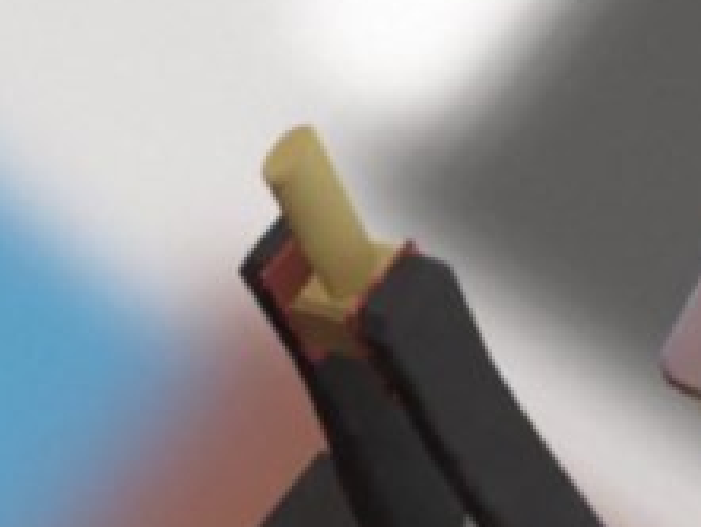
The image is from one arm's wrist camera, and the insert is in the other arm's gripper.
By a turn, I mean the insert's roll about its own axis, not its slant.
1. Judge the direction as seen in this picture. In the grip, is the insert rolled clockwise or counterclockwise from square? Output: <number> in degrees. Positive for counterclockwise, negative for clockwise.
9

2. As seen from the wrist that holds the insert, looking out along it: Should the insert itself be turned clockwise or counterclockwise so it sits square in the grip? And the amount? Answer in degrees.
Counterclockwise, 9 degrees

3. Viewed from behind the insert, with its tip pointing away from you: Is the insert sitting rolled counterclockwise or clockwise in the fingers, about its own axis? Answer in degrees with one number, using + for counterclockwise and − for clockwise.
-9
